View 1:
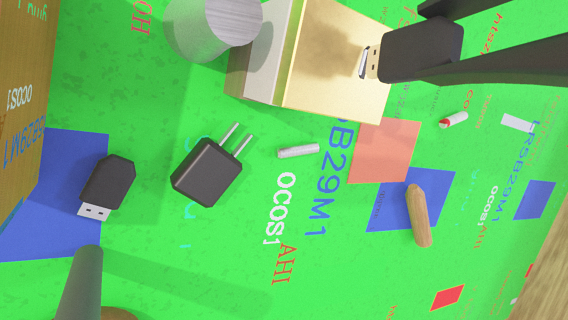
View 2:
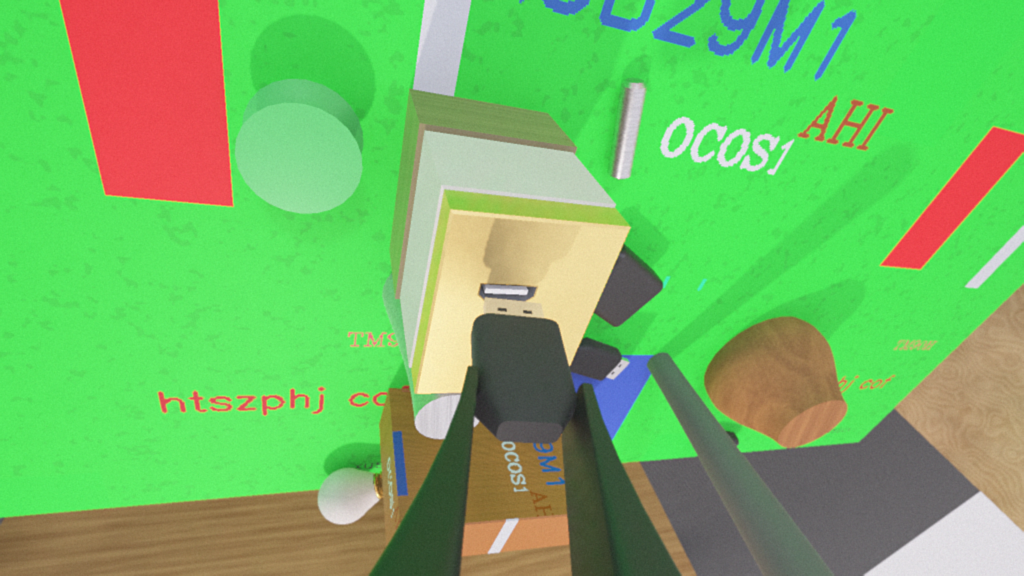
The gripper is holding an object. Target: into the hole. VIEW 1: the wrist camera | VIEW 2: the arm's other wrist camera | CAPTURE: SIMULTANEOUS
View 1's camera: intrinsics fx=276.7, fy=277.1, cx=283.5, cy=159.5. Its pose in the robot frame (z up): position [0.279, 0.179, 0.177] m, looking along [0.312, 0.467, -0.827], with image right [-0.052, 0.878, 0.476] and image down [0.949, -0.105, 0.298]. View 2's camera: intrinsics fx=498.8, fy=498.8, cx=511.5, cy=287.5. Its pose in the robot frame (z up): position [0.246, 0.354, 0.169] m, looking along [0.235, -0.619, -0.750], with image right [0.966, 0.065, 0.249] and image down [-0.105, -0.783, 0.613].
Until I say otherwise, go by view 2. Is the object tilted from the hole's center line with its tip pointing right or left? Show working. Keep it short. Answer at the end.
Tip at (511, 306)
30 mm back along its center line: (525, 402)
If it were straight, that would be at (548, 403)
The difference has a component of 21.4 px left
At about 5.03 px/mm, that's 21.4 / 5.03 = 4.3 mm
Its rear end leans asin(4.3 / 30) = 8° that way, so its tip points right
So: Right
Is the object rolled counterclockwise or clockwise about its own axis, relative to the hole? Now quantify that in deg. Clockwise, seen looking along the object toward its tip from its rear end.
Counterclockwise, 3°
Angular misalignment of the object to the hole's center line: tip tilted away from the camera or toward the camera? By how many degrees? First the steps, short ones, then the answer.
If it were straight, the object would be seen about 43° from end-on
It's seen about 39° from end-on
Its rear end leans 43 - 39 = 4° toward the camera, so its tip points away from the camera
So: Away, 4°
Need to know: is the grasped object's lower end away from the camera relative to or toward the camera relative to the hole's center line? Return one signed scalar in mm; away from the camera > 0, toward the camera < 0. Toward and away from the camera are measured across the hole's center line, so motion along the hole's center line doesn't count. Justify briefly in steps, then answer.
View 2: tip at (511, 306), hole at (507, 293)
View 1: tip at (369, 62), hole at (364, 62)
Let g be the gap along the axis, d the offset away from view 2's camera, and s the offset to the right in view 2
s ≈ -0.2 mm
In view 2 it looks 3.4 mm out along the axis: 0.67 g + 0.74 d = 3.4
In view 1 it looks 2.3 mm out along the axis: 0.69 g - 0.69 d + 0.21 s = 2.3
Solving: g = 4.2 mm, d = 0.8 mm
So: 0.8
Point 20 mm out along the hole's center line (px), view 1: (400, 62)
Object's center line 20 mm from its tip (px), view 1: (410, 53)
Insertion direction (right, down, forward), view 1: [-0.48, -0.30, 0.83]
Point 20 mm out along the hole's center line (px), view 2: (529, 349)
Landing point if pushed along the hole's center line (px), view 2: (507, 296)
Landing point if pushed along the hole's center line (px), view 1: (363, 62)
